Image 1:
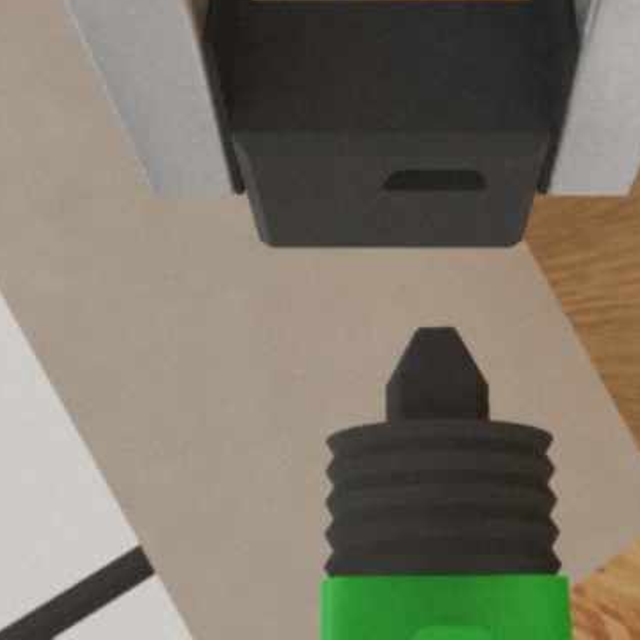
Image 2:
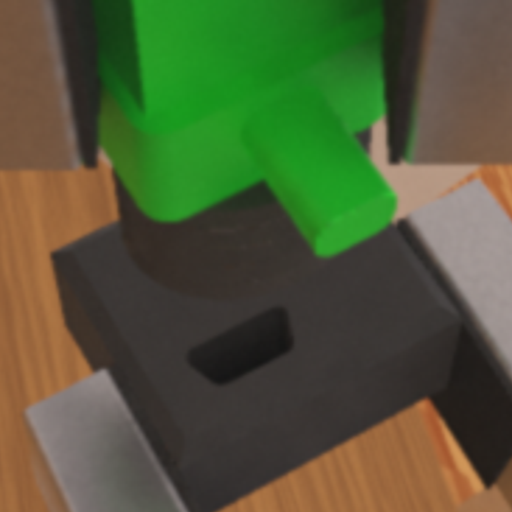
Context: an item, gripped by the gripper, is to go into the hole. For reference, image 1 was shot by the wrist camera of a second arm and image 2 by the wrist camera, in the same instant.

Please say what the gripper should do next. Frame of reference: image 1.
It's lined up and straight, so push it straight in.

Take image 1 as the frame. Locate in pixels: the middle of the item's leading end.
[436, 329]

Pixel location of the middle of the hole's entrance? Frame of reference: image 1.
[435, 180]

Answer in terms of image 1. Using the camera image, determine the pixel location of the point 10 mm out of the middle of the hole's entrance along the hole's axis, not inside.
[437, 279]

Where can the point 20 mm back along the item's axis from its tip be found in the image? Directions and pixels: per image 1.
[442, 564]

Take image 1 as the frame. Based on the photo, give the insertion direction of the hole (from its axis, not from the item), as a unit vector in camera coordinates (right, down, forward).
[0.00, -0.91, 0.42]

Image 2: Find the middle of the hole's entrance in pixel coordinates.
[244, 347]

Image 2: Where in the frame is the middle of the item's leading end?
[245, 264]

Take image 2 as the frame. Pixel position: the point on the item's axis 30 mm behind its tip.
[239, 40]

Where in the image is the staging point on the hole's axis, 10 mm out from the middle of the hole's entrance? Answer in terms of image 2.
[244, 293]

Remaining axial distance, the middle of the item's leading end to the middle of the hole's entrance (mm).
14.7 mm

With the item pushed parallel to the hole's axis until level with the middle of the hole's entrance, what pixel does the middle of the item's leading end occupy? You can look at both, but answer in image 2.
[246, 346]

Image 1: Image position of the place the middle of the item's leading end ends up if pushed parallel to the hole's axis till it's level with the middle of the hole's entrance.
[433, 181]

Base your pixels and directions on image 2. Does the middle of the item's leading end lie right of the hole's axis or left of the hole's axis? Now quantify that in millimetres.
Right, 0.1 mm
